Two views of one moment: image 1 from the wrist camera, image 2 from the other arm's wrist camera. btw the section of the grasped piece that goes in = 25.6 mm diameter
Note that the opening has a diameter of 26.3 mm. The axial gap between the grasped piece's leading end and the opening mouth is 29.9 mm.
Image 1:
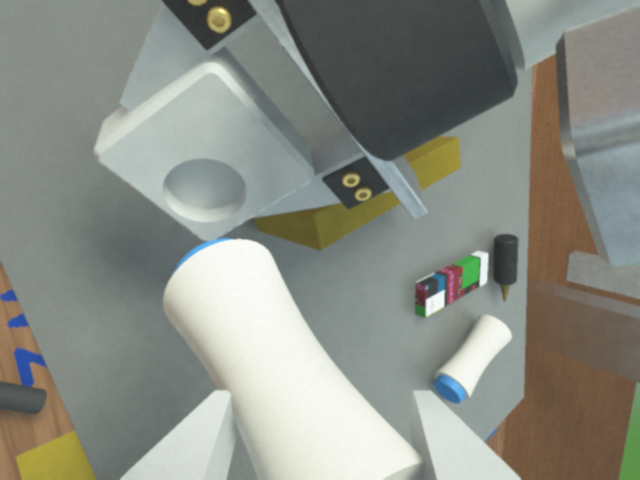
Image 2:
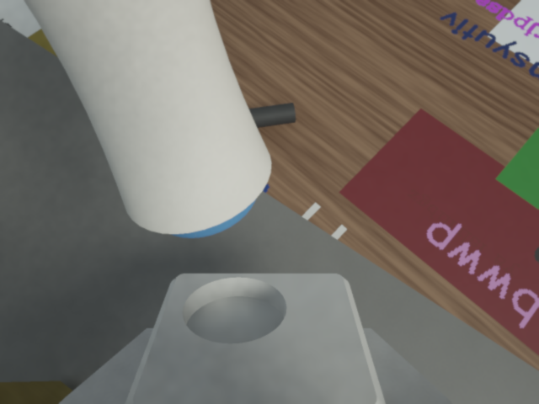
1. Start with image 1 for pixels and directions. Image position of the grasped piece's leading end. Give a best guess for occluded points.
(213, 273)
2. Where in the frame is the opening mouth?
(205, 192)
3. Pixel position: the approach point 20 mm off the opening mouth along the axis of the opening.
(203, 236)
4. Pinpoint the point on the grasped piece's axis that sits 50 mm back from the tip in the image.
(298, 413)
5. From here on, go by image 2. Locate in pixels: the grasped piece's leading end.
(205, 196)
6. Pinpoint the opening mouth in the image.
(235, 306)
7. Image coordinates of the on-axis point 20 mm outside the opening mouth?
(232, 237)
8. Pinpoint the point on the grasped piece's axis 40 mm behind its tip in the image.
(132, 21)
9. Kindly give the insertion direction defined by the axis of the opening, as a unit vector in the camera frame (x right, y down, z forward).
[0.00, 0.92, 0.40]
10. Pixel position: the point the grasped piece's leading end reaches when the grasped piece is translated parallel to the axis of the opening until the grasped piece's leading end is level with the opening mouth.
(213, 303)
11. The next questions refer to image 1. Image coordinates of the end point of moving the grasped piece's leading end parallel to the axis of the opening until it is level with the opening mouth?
(214, 204)
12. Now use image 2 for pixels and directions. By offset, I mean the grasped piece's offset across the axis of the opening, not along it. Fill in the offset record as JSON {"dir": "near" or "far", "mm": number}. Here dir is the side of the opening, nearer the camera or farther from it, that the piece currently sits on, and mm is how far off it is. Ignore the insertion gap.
{"dir": "far", "mm": 2.0}
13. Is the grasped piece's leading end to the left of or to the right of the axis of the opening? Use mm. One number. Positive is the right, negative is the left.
-5.5
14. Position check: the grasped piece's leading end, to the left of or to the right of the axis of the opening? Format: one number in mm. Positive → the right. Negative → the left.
-5.5
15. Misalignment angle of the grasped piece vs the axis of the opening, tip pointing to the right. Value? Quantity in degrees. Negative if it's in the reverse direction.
+13
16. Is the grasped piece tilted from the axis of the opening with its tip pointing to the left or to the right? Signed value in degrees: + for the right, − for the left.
+13
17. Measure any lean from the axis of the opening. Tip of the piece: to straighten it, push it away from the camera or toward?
Toward
